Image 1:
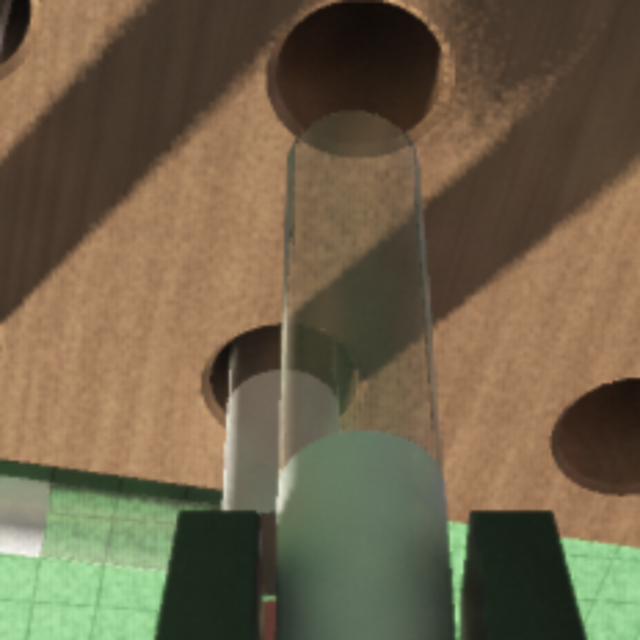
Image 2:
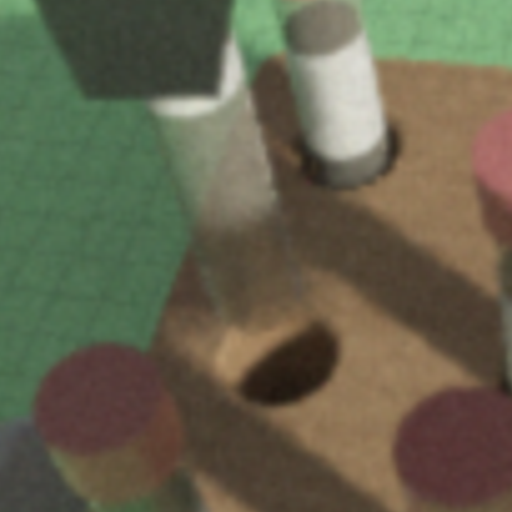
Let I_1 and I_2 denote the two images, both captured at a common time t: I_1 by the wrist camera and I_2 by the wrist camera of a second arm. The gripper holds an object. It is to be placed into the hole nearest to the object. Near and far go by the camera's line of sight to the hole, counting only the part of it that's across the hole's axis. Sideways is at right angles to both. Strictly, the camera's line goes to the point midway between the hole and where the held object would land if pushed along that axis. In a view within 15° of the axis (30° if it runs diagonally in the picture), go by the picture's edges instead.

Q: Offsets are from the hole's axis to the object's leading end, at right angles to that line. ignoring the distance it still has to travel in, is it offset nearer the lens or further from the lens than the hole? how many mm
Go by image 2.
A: nearer the lens, 0.9 mm

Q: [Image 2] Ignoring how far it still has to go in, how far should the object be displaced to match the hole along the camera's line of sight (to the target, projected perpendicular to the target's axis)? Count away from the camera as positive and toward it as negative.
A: +0.9 mm
